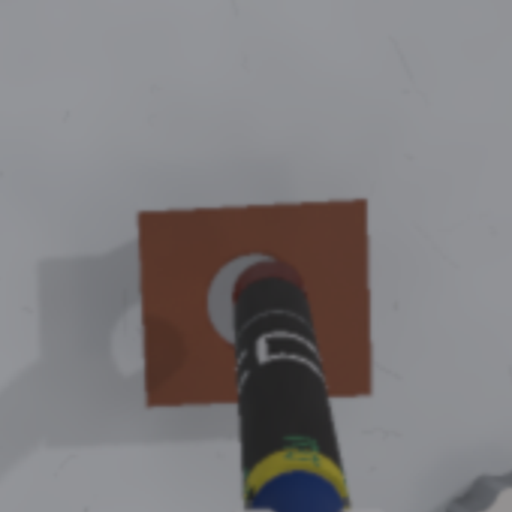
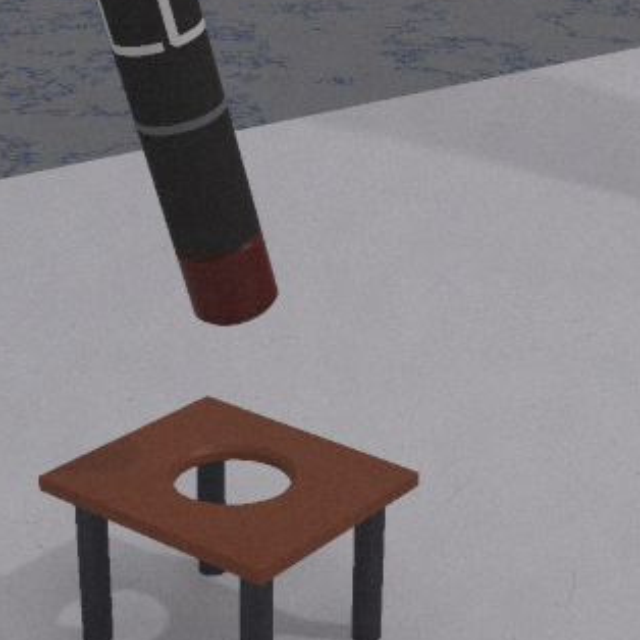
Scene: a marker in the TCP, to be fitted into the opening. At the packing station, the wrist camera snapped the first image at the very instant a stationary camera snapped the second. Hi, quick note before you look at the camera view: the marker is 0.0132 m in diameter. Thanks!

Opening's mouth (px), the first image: (255, 302)
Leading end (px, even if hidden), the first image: (268, 293)
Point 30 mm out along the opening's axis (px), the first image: (274, 306)
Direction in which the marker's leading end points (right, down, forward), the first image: [0.11, -0.38, 0.92]
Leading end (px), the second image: (237, 305)
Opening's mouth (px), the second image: (232, 473)
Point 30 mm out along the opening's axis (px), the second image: (230, 297)
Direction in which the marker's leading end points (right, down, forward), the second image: [0.18, 0.81, 0.56]
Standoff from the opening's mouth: 27.7 mm
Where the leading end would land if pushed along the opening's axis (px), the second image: (239, 466)
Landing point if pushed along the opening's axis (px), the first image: (251, 290)
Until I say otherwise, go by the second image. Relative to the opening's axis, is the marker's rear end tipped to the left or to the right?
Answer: Left
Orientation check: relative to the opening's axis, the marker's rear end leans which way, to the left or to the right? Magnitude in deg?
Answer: 13.8° left
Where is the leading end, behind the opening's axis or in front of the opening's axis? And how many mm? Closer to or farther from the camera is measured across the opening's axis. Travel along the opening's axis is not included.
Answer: 2.2 mm behind
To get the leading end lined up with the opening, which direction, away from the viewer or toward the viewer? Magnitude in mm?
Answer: 2.2 mm toward
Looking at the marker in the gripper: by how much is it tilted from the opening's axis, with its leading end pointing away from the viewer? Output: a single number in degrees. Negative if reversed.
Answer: 7.9
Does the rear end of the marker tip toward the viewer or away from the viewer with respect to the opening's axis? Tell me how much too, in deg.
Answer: 7.9° toward
